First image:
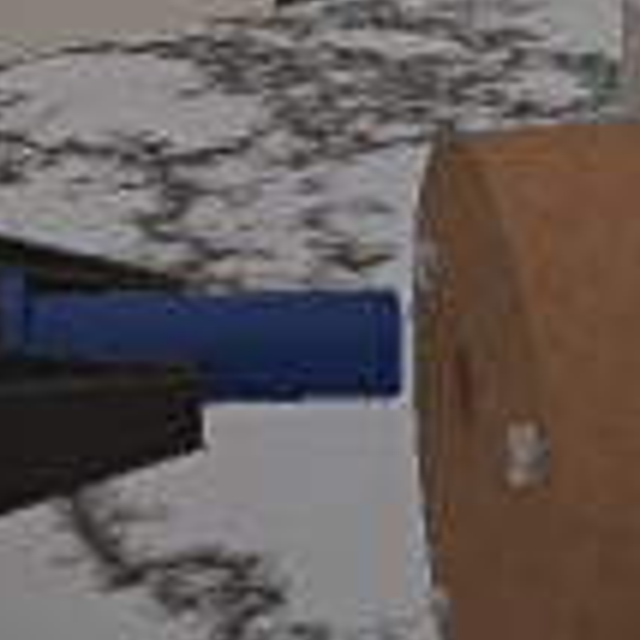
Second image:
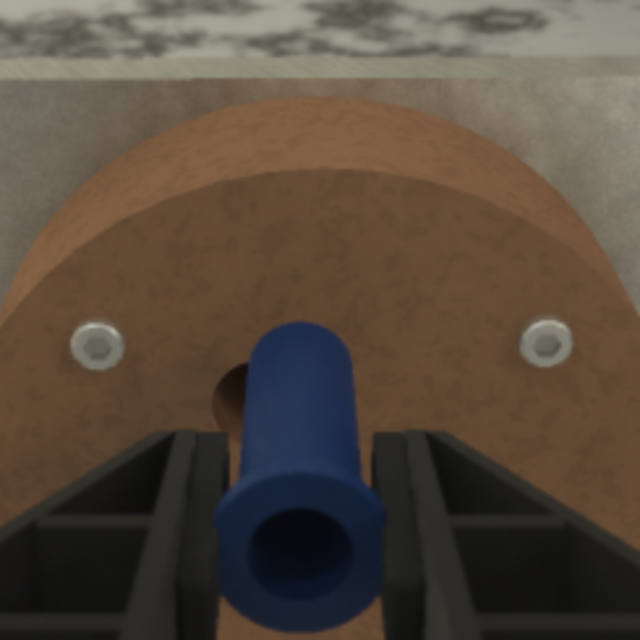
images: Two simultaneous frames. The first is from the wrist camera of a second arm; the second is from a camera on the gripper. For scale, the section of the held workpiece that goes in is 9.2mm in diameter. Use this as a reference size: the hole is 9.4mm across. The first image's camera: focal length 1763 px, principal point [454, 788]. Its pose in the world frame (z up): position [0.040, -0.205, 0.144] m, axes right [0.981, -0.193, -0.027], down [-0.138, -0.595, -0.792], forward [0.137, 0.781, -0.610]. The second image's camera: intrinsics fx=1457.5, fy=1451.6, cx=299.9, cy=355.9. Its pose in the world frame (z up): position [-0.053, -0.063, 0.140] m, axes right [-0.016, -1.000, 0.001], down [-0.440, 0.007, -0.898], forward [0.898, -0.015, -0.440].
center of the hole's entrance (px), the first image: [466, 393]
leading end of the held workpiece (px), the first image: [396, 343]
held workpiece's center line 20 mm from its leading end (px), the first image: [158, 350]
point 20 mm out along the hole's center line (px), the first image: [242, 417]
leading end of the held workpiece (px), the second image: [300, 370]
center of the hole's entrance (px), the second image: [262, 405]
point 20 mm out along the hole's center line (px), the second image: [260, 520]
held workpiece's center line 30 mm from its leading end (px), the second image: [300, 538]
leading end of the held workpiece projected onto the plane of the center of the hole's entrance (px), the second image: [299, 338]
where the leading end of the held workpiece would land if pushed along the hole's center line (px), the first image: [472, 335]
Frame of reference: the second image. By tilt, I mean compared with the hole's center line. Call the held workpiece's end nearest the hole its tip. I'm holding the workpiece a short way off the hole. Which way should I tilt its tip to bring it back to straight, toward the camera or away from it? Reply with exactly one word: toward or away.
toward
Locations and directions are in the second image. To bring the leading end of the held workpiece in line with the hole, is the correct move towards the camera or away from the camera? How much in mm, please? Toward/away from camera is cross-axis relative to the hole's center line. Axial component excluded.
away, 6.9 mm
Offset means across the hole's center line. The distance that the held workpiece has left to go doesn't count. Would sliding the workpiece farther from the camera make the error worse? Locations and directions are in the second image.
No
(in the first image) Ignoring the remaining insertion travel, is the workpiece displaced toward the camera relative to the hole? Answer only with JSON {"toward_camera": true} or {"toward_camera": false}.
{"toward_camera": true}
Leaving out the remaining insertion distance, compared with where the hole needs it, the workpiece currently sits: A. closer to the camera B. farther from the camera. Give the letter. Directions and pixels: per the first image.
A
